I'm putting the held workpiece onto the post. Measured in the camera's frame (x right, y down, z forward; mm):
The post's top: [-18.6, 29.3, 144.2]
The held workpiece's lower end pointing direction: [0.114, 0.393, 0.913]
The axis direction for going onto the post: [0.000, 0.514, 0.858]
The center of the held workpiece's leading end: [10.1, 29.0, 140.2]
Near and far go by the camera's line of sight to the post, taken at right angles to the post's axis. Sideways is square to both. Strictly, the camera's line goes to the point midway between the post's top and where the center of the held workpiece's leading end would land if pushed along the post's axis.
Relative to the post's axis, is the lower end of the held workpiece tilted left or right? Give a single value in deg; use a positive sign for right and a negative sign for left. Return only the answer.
7

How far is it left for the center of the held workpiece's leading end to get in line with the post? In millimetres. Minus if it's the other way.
28.4

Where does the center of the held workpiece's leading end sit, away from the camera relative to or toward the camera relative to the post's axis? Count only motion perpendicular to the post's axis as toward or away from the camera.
Toward

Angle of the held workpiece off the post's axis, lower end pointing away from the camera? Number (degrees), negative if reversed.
7
